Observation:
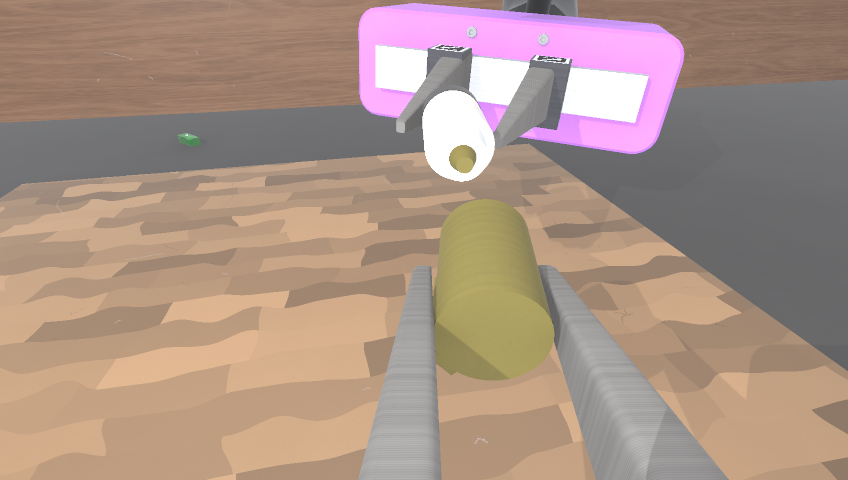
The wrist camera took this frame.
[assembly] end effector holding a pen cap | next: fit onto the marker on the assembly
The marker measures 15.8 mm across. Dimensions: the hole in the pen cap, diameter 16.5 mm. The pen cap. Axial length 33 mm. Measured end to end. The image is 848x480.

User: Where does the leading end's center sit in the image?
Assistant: (483, 238)

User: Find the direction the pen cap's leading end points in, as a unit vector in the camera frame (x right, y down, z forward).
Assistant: [0.07, -0.51, 0.86]

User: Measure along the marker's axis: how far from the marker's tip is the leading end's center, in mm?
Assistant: 29 mm

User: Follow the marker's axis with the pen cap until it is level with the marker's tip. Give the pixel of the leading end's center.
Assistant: (469, 186)

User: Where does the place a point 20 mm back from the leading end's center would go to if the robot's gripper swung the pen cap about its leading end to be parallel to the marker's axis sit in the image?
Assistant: (499, 292)

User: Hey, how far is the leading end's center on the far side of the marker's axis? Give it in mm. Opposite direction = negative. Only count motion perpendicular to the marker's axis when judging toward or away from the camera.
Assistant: 6

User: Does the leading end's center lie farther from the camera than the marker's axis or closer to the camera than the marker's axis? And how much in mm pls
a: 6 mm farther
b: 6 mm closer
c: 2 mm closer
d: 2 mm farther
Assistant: a

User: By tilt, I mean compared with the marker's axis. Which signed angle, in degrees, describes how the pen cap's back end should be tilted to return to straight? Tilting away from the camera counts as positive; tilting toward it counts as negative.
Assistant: +2°

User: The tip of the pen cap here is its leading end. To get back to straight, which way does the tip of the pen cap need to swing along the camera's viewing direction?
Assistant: Toward the camera

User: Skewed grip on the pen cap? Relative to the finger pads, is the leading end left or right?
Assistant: right

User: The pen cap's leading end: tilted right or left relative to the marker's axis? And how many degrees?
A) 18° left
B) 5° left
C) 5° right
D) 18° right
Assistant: C

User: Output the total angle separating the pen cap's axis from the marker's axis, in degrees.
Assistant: 6
